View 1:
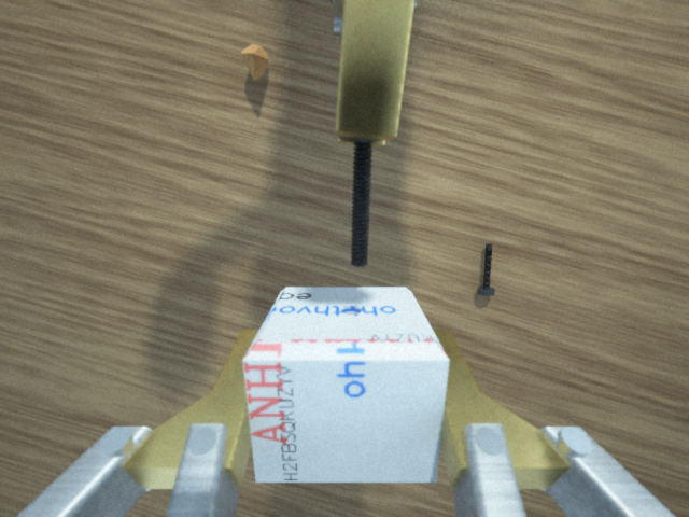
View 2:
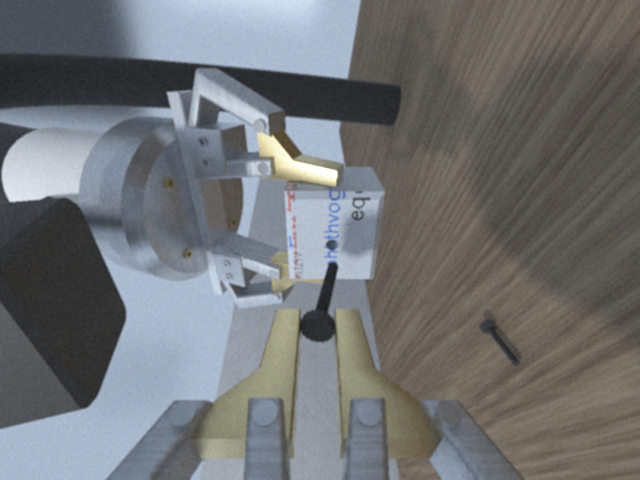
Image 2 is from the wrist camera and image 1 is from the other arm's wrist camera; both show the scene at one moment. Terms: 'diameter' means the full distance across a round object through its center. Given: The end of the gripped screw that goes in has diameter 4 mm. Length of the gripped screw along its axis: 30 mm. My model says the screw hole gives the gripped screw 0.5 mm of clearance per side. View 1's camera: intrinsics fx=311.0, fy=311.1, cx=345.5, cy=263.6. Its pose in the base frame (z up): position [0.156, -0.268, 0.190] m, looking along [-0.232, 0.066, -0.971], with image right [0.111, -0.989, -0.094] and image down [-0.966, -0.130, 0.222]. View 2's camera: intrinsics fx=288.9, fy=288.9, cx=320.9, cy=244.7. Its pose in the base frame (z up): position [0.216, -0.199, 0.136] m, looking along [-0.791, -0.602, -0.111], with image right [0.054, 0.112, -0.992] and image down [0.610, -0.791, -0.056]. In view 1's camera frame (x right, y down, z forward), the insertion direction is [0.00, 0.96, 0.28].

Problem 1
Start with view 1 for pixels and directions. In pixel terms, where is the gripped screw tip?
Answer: (359,263)
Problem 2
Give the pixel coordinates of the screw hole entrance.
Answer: (351,310)
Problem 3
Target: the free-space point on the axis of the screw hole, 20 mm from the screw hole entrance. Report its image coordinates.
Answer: (351,228)
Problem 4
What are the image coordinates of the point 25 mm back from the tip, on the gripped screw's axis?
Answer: (362,150)
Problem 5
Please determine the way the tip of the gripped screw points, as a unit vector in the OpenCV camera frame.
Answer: [-0.01, 0.89, 0.46]
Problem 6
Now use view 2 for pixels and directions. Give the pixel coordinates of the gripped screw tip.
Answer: (333,266)
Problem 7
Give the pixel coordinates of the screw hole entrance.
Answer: (332,244)
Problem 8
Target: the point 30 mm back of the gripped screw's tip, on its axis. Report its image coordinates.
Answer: (316,329)
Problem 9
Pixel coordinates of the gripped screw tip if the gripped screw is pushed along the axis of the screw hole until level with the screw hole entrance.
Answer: (332,248)
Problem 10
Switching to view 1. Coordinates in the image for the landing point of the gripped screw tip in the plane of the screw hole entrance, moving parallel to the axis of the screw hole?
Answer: (358,310)
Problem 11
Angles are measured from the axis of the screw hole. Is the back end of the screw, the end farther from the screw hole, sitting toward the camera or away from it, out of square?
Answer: Toward the camera
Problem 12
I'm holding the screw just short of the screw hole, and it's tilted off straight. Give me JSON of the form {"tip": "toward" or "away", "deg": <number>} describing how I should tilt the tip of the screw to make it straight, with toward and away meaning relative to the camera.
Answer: {"tip": "toward", "deg": 11}
